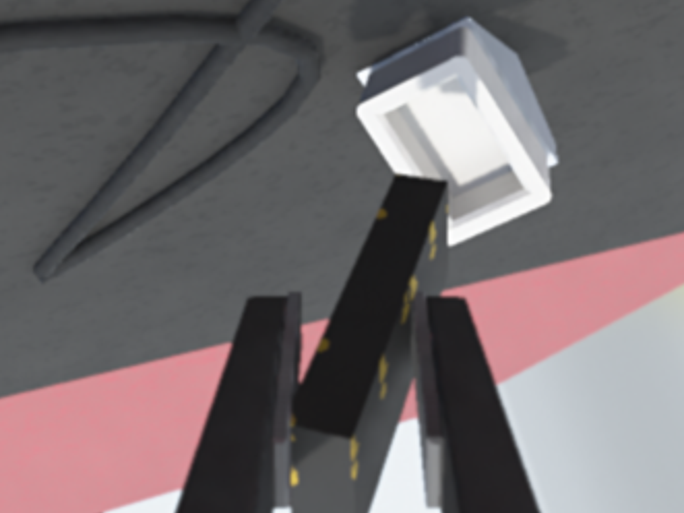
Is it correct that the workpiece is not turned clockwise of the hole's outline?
No
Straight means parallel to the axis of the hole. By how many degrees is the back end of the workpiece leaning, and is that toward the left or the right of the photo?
9°, toward the left.
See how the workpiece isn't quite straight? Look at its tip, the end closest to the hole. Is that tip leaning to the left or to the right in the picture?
Right
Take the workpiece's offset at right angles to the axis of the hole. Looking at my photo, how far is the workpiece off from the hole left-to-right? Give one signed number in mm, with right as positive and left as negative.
-4 mm
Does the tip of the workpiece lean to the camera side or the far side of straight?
It leans to the camera side, by 7°.
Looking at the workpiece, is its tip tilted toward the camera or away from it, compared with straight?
toward
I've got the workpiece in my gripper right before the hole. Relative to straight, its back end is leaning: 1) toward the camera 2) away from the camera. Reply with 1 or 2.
2
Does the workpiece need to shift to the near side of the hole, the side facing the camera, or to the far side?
far
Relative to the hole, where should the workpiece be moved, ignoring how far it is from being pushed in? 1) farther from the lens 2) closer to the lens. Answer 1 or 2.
1
